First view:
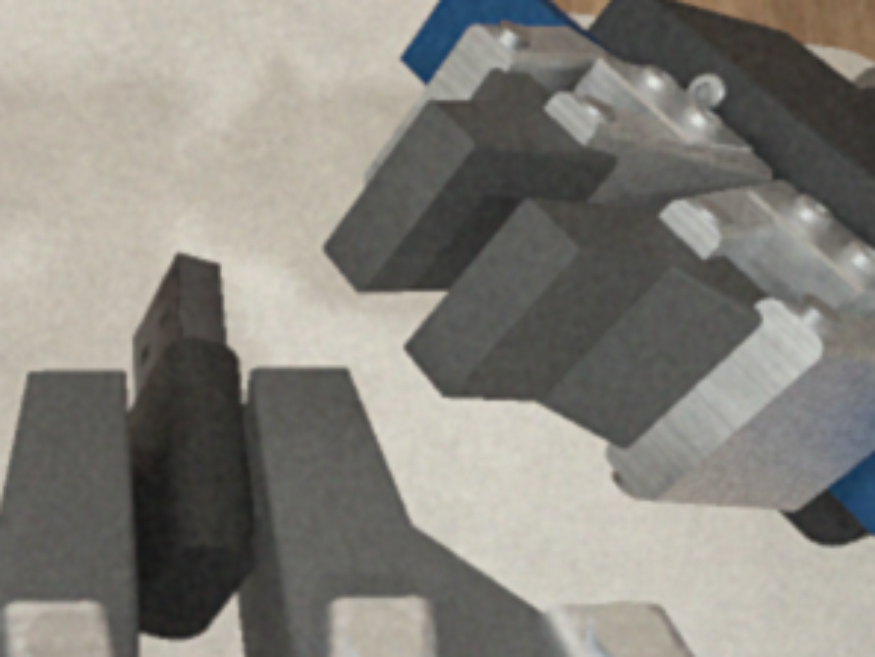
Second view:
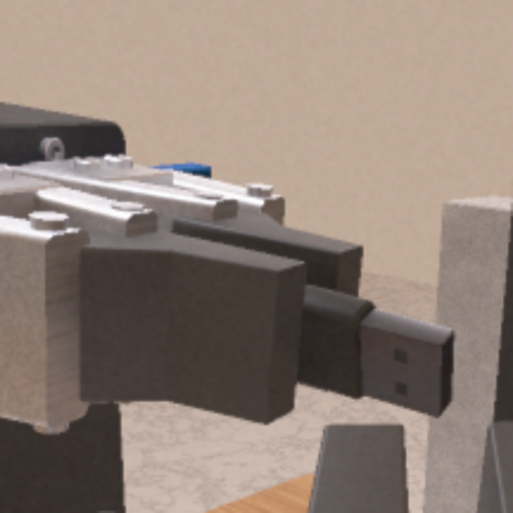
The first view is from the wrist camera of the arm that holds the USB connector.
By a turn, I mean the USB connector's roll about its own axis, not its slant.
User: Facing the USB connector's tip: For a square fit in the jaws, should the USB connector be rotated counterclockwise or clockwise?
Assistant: clockwise
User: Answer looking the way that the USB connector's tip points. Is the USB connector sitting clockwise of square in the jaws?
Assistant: yes
